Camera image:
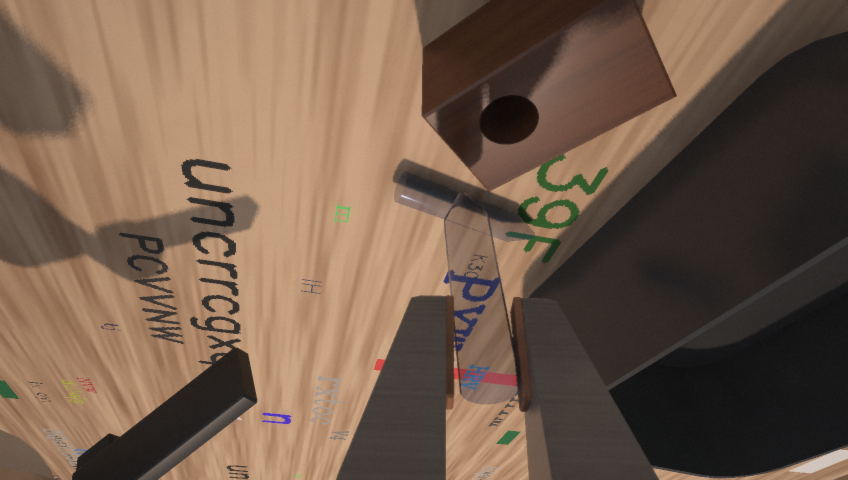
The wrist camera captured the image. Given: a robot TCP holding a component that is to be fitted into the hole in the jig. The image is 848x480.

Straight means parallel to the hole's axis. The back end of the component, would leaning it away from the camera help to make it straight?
Yes
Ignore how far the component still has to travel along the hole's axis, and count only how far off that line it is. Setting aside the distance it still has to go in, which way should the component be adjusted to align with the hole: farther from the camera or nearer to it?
Nearer
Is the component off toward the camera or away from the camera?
away from the camera
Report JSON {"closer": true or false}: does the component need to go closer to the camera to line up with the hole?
{"closer": true}
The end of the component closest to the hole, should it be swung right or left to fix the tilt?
It should be swung right.
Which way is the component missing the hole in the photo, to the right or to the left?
It's missing it to the left.
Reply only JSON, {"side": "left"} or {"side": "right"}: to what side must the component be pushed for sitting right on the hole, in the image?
{"side": "right"}
